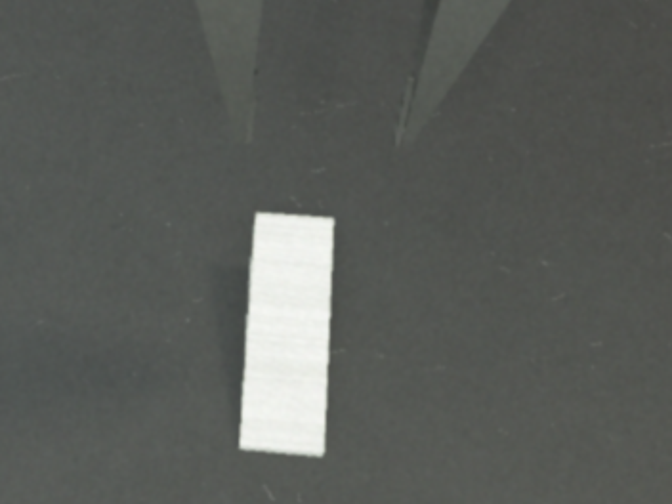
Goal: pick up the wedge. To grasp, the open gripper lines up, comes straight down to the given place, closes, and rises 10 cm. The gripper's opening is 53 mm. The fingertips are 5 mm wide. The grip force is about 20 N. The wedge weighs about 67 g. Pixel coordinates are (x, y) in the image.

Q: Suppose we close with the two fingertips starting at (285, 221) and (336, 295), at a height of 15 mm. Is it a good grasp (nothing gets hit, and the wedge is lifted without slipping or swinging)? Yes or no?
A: No
